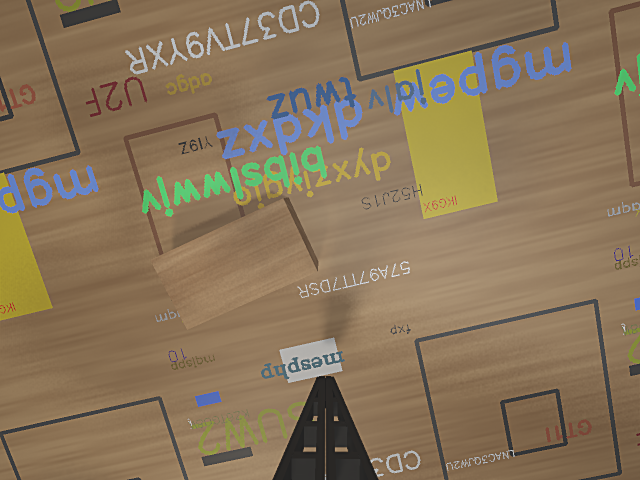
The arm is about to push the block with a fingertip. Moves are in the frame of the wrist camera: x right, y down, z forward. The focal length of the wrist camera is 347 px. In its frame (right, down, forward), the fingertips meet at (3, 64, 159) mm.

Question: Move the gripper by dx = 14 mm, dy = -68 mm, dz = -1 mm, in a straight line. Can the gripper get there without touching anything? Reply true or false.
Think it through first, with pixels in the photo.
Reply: Path of the gripper's tip: (325, 380) to (356, 231)
Height above the table: 15 mm to 7 mm
Nothing is in the way.
Answer: true
